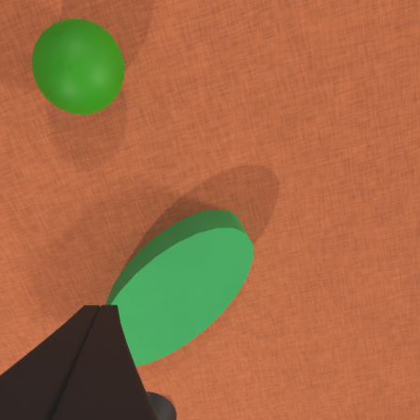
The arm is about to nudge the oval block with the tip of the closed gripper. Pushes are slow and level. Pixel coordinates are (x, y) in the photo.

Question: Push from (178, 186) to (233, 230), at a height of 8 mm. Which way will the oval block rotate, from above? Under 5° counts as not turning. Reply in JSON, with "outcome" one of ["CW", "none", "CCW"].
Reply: {"outcome": "CW"}
